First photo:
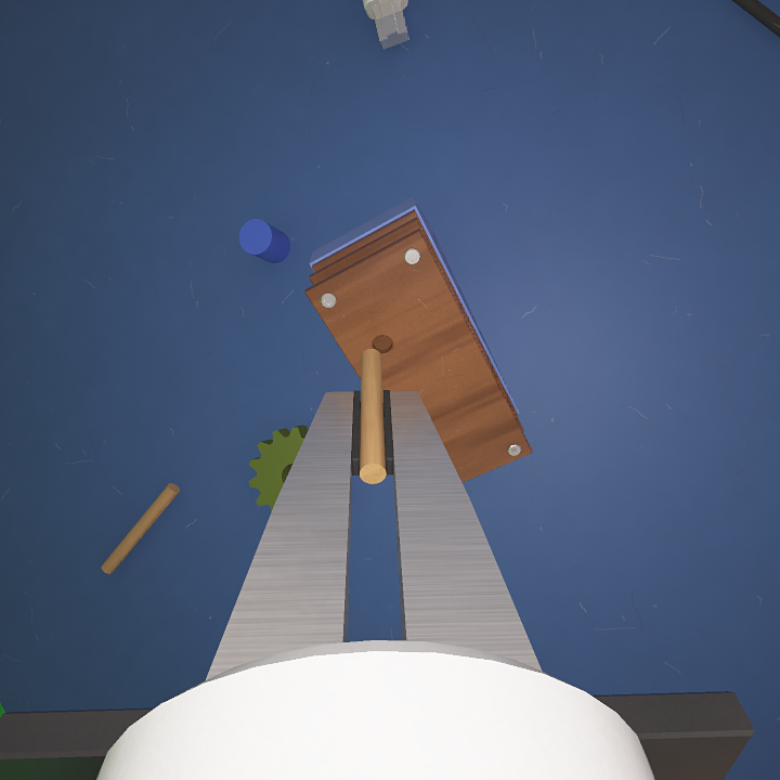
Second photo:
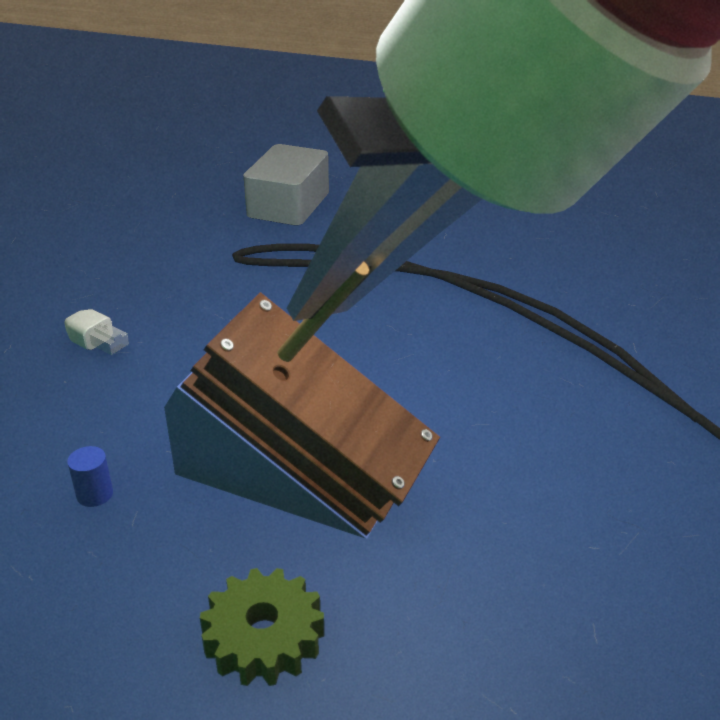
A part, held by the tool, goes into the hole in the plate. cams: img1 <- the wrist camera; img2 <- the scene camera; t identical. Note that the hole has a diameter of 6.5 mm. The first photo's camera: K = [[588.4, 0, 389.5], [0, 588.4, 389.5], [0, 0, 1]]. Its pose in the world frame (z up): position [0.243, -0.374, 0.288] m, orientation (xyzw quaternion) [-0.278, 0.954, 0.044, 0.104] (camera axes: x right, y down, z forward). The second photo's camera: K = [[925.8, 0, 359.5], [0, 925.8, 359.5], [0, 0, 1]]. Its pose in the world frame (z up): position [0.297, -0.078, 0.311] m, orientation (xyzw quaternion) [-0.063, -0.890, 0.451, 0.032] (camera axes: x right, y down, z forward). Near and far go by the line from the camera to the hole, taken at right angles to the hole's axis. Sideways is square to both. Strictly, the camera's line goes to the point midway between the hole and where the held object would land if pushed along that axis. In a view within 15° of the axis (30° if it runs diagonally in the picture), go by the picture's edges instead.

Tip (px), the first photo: (371, 357)
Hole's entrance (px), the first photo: (382, 345)
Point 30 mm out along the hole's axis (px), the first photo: (384, 390)
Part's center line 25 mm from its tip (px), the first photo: (371, 402)
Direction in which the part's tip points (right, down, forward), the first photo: [-0.03, -0.54, 0.84]
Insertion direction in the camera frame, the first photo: [-0.03, -0.49, 0.87]
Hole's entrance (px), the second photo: (281, 372)
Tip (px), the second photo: (285, 354)
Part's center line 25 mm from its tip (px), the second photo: (317, 317)
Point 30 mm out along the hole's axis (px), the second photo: (316, 326)
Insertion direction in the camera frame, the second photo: [-0.47, 0.56, 0.68]
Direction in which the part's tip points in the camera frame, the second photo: [-0.51, 0.52, 0.69]
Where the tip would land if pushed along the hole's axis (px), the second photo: (272, 371)
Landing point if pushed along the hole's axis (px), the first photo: (371, 341)
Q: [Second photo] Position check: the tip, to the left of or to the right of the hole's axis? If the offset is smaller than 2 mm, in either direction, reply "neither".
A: Left
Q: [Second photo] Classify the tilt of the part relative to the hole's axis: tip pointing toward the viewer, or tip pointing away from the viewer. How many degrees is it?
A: Away, 1°
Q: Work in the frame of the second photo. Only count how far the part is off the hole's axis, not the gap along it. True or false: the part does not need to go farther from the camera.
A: False
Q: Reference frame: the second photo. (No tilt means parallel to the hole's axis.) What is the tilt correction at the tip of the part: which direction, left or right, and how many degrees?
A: Right, 3°
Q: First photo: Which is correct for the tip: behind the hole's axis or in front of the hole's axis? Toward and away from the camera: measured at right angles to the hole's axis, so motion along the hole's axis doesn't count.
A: In front
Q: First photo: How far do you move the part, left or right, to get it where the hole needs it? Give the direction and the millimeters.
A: 4 mm right
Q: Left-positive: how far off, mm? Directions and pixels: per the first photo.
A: 4 mm
